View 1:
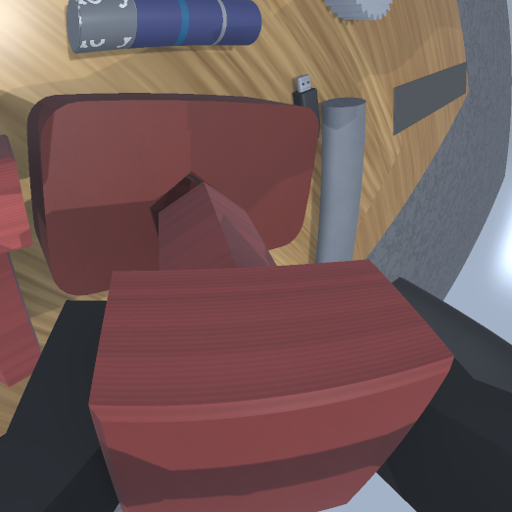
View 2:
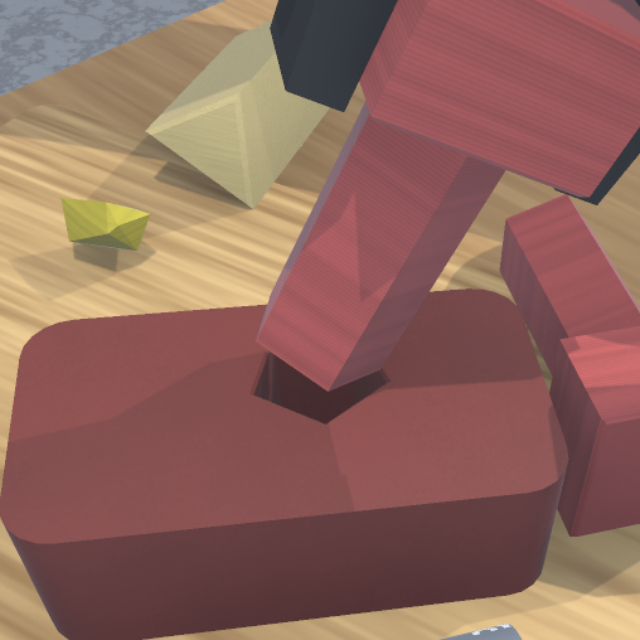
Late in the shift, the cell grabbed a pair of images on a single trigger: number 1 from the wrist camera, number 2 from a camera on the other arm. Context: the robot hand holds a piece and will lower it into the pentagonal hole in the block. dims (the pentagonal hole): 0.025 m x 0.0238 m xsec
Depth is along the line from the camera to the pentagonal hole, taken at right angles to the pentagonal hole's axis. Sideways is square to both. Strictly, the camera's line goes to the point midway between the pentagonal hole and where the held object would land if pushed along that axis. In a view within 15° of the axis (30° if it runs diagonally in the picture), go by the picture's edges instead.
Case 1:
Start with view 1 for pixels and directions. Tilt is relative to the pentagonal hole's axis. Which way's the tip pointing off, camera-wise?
Away from the camera.

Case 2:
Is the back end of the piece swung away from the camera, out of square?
No

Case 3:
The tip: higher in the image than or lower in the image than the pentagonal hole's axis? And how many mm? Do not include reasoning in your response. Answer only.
0.0 mm

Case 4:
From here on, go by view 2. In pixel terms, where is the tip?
(316, 340)

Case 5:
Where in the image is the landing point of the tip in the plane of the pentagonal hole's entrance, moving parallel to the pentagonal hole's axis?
(318, 371)

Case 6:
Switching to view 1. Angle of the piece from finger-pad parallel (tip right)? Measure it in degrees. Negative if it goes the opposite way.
0

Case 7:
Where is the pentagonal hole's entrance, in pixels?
(188, 215)

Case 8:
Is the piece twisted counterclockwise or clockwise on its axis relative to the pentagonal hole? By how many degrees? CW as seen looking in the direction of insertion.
3° counterclockwise

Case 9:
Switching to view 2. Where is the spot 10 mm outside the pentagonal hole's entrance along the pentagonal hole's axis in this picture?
(316, 331)

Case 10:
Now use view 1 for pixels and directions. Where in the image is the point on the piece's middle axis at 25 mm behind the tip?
(215, 271)

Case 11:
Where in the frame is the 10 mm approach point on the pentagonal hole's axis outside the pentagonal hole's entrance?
(206, 227)

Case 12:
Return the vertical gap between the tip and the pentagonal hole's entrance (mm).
7.7

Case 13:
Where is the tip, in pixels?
(202, 224)

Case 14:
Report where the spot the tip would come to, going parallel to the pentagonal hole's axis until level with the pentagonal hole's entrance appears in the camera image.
(188, 215)

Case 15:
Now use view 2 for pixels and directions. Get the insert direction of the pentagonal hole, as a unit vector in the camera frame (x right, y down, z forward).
[-0.04, 0.63, 0.78]

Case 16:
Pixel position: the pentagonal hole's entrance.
(318, 371)

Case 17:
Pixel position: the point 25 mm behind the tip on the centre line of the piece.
(376, 234)
